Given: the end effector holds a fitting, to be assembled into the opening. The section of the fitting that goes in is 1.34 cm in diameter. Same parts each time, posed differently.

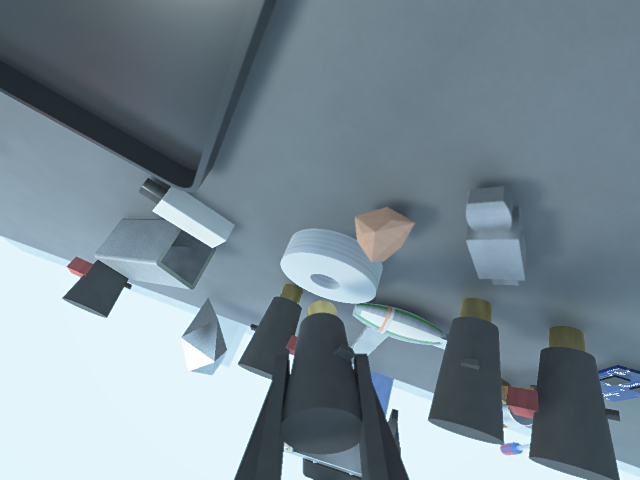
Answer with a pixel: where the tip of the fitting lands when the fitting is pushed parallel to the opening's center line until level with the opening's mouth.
(331, 283)

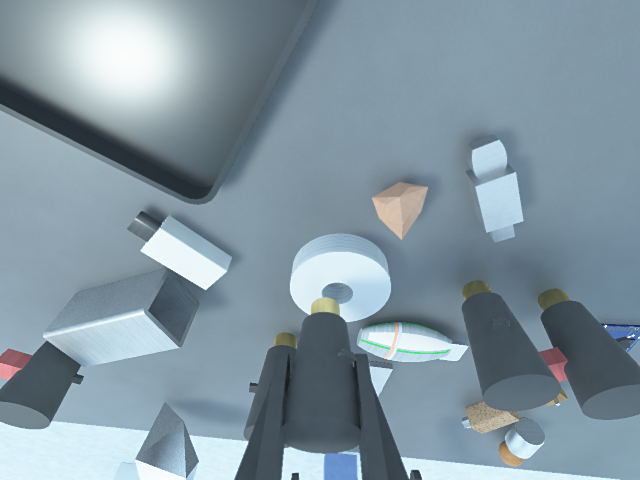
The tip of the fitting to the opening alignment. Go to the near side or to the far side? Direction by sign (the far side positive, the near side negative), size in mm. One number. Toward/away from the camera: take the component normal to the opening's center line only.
0
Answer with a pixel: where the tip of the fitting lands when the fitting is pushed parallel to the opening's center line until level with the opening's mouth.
(325, 293)

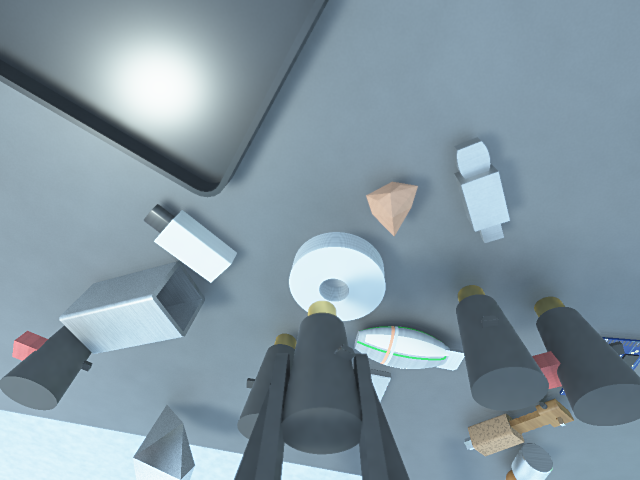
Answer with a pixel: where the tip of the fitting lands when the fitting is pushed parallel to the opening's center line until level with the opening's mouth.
(324, 289)

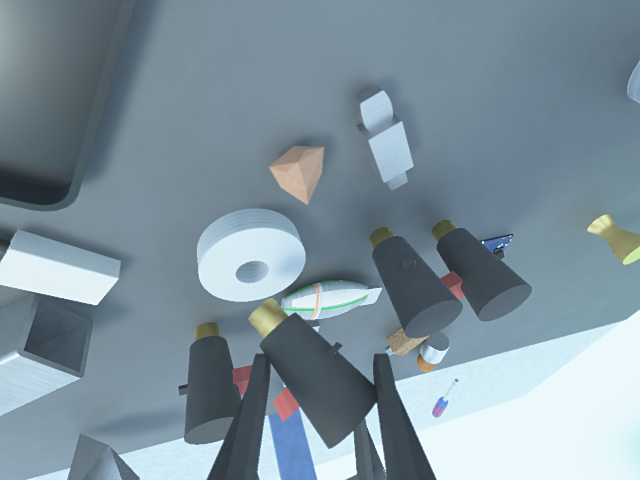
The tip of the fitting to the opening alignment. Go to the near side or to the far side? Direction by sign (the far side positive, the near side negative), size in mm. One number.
-1
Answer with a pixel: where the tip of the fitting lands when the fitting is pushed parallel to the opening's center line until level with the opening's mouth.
(252, 273)

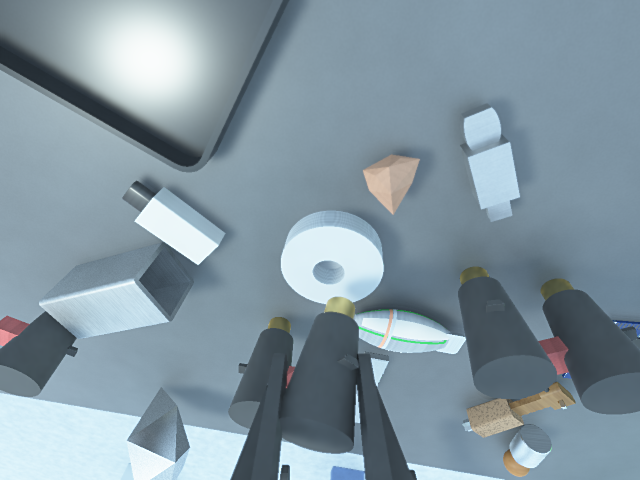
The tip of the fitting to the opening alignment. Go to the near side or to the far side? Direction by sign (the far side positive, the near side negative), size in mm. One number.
-9
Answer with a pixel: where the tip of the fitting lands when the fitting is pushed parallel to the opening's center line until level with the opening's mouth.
(342, 287)

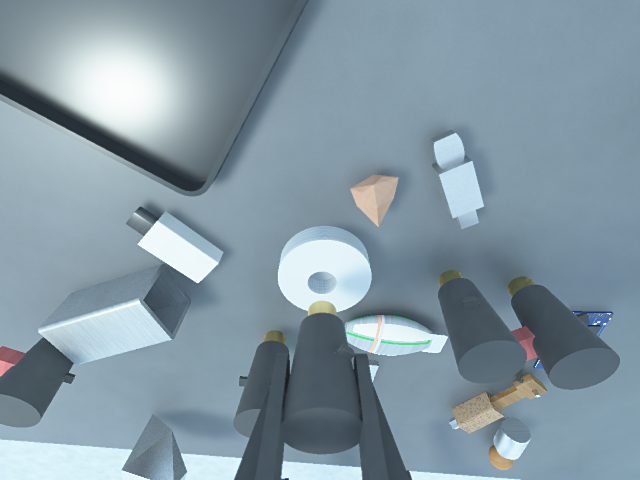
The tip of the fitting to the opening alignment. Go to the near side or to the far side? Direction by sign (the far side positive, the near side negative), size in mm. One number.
0
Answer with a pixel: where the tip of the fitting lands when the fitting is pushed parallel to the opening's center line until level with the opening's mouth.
(322, 283)

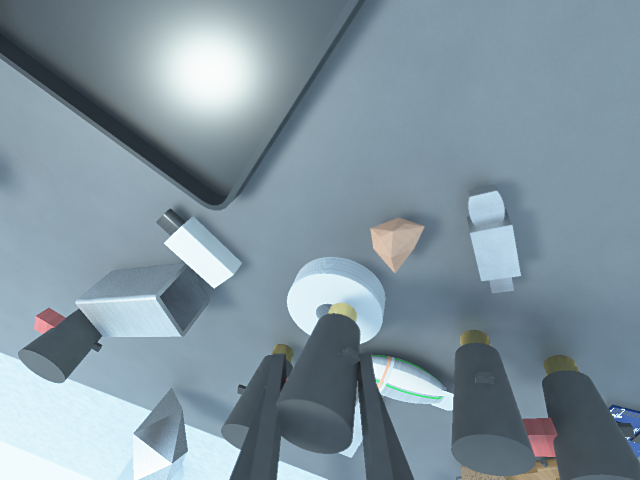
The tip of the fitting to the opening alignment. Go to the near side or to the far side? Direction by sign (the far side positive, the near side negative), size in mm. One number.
10
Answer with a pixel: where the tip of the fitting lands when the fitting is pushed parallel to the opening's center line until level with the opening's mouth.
(345, 305)
